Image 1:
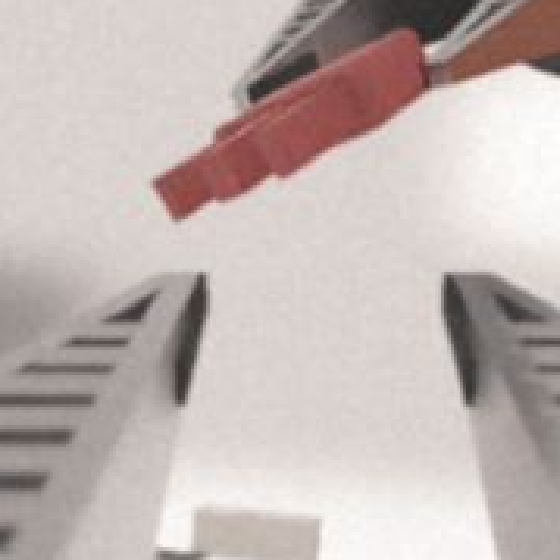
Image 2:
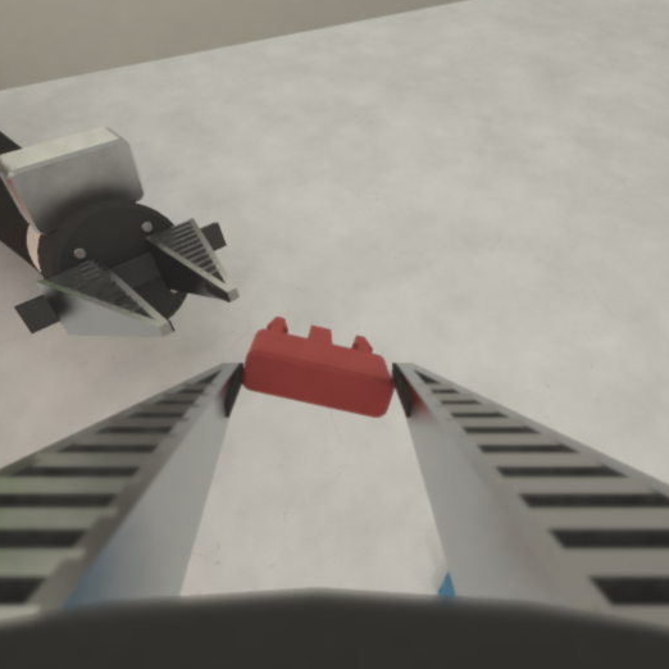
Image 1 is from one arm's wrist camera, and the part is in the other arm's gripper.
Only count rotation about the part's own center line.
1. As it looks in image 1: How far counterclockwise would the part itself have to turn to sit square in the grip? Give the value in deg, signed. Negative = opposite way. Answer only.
-14
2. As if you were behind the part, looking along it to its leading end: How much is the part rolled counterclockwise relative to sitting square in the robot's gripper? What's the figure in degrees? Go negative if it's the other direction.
-14
